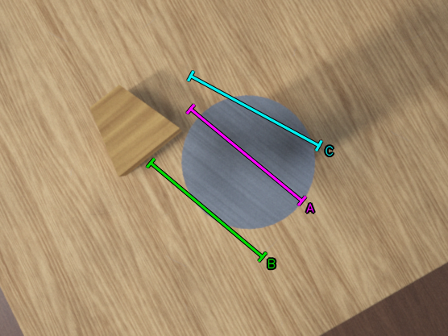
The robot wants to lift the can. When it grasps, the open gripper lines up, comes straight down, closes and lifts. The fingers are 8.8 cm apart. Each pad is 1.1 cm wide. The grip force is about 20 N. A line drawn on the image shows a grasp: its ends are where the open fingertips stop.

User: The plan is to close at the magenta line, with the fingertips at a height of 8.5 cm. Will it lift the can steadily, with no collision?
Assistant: Yes
